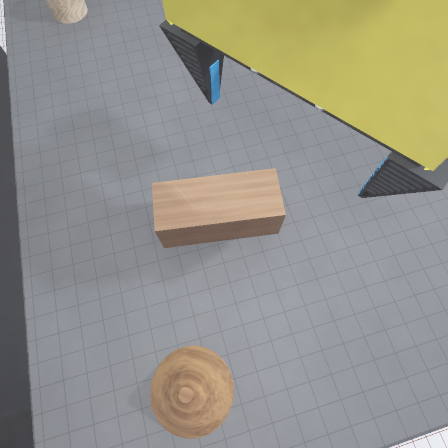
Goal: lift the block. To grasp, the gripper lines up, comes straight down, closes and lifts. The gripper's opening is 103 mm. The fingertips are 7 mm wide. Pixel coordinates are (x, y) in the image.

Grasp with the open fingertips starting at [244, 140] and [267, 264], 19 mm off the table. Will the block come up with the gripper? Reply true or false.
true
